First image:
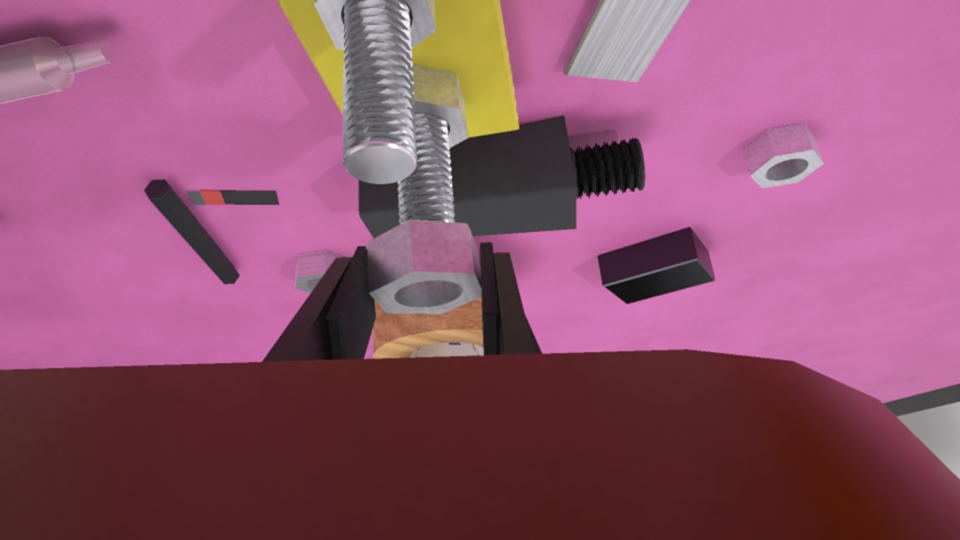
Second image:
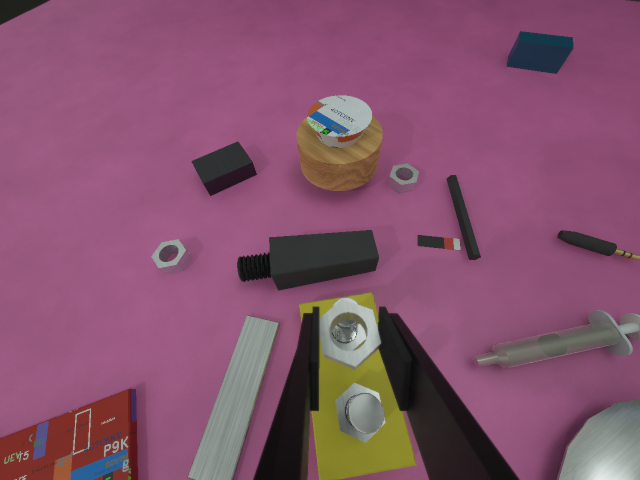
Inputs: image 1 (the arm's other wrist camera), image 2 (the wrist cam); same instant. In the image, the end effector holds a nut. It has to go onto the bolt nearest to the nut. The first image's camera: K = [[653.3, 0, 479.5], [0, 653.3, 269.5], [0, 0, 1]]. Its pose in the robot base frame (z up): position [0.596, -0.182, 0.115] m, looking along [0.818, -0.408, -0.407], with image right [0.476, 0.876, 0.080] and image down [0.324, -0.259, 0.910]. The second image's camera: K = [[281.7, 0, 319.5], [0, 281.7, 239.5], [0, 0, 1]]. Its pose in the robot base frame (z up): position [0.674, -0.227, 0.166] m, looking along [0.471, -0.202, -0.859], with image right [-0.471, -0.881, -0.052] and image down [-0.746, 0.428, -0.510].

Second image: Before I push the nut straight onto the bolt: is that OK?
Not yet. Swing the nut's back end 3° right, pivoting on its leading end. Move the nut 11 mm up in the image. Then slide it straight on.
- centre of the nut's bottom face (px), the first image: (423, 245)
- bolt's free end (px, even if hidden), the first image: (428, 254)
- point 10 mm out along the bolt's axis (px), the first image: (431, 299)
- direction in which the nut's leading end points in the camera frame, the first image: [-0.13, -0.91, 0.40]
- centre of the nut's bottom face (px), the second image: (348, 337)
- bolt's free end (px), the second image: (346, 311)
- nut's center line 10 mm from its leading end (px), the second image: (348, 331)
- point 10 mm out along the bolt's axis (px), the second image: (347, 302)
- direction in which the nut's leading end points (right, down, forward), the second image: [0.10, 0.51, 0.85]
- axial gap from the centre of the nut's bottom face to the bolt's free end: 3 mm
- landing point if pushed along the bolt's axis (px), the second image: (348, 339)
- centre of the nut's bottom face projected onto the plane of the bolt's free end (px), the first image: (422, 231)
